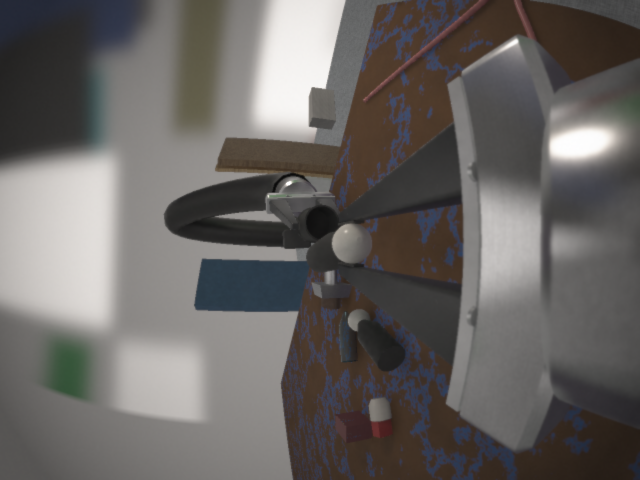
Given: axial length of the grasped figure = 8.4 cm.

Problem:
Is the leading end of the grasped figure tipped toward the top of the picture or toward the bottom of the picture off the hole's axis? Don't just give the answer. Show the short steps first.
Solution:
Leading end at (321, 257)
50 mm back along its center line: (340, 248)
If it were straight, that would be at (342, 261)
The difference has a component of 12.6 px toward the top of the picture
At about 1.54 px/mm, that's 12.6 / 1.54 = 8.2 mm
Its tail end leans asin(8.2 / 50) = 9° that way, so its leading end points toward the bottom of the picture
Final answer: down
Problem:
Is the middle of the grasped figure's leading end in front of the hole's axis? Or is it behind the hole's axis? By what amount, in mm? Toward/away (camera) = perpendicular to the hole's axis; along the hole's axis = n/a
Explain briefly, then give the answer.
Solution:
Leading end at (321, 257), hole at (322, 222)
Gap along the axis ≈ 4.6 mm
Pushed straight in, it lands at (319, 257)
Its miss has a component of 4.1 px toward the viewer
Scale that way ≈ 1.14 px/mm
Offset = 4.1 / 1.14 = 3.6 mm
Final answer: in front, 3.6 mm
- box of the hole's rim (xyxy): [306, 206, 337, 239]
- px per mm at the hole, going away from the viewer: 1.1
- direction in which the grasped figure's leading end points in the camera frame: [-0.24, 0.17, 0.95]
